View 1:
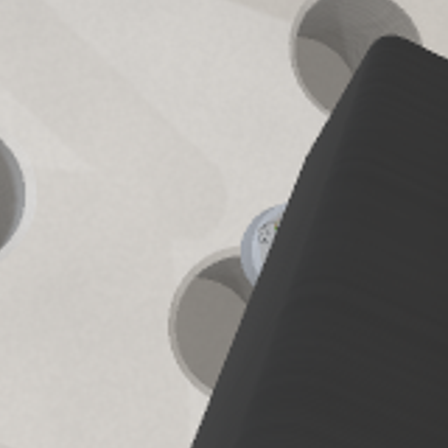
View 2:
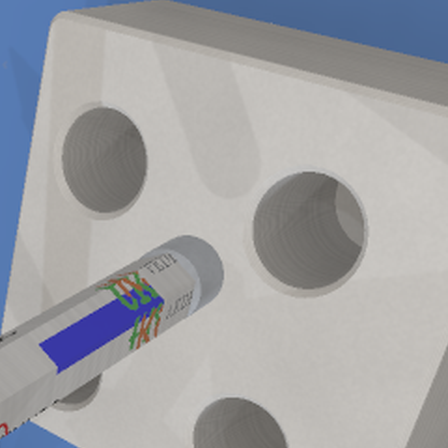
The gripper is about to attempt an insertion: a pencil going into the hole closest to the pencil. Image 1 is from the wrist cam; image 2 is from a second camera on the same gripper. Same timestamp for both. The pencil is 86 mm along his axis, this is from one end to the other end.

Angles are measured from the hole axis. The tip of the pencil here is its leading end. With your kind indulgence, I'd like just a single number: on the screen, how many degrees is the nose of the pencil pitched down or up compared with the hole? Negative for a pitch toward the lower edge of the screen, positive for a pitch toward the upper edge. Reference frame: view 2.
+6°
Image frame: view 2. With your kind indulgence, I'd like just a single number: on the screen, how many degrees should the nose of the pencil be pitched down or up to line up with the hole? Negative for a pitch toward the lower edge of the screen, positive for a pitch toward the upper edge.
-6°
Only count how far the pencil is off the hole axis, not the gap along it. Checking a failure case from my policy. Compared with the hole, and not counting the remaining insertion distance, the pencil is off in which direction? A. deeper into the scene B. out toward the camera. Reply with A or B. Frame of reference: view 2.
A
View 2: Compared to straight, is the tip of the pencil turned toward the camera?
No
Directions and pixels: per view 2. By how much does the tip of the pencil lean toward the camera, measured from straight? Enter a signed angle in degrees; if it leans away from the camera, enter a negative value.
-3°
